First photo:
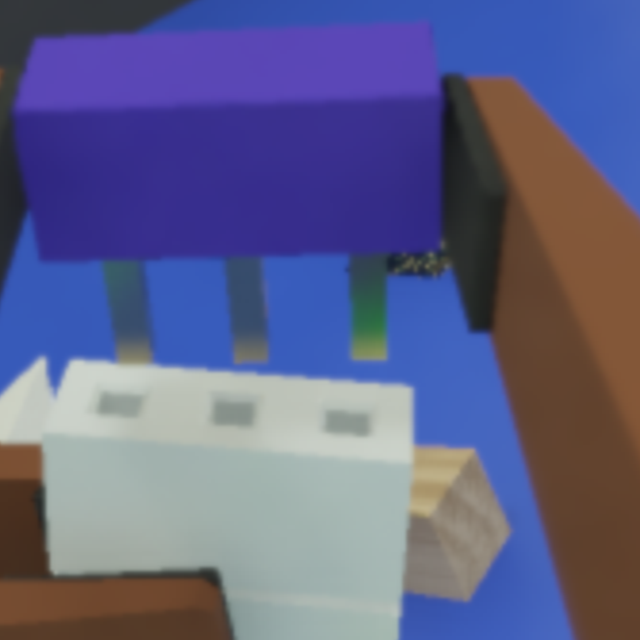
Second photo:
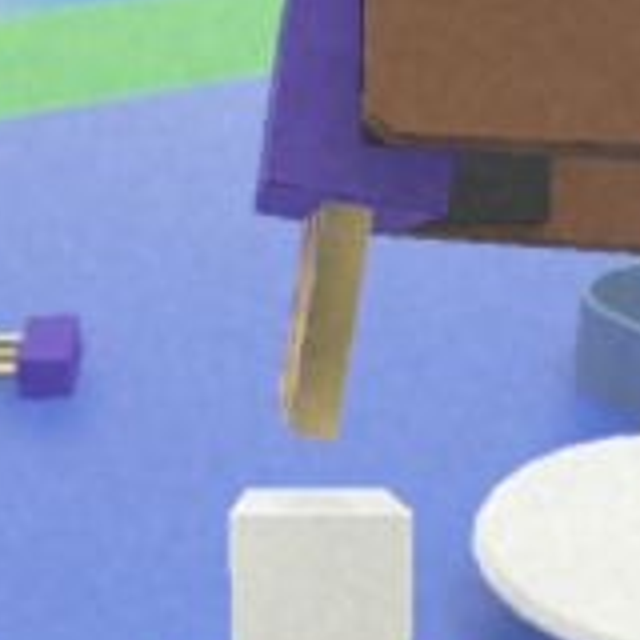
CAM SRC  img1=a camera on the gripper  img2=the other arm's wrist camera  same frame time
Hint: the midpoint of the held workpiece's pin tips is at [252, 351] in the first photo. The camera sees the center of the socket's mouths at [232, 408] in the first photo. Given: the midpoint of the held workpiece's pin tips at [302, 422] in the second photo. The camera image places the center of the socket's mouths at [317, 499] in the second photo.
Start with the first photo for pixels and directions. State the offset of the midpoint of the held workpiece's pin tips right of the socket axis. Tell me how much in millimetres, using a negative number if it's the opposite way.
1.9
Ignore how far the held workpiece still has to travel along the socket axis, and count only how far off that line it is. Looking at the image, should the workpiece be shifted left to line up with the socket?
Yes
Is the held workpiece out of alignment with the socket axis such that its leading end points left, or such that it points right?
Right
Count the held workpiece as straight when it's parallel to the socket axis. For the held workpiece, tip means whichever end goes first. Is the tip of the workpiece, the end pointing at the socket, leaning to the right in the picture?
Yes
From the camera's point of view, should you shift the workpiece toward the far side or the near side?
The near side
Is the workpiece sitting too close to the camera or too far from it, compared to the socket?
Too far
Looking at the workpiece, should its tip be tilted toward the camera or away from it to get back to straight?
toward
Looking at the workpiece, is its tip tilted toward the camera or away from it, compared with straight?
away
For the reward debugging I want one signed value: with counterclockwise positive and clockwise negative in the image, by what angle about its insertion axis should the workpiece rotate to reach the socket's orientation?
-3.5°
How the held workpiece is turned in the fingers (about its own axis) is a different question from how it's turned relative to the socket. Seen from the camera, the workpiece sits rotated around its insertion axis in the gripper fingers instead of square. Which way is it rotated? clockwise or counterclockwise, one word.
clockwise
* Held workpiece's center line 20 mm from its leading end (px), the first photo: [238, 192]
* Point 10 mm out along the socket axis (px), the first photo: [233, 326]
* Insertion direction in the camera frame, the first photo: [-0.01, 0.90, 0.43]
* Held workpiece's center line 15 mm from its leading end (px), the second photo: [331, 240]
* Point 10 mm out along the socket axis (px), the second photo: [317, 379]
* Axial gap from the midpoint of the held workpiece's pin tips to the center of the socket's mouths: 6.4 mm
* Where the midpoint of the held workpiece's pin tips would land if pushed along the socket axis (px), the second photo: [302, 498]
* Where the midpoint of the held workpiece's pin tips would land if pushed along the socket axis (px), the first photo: [250, 403]
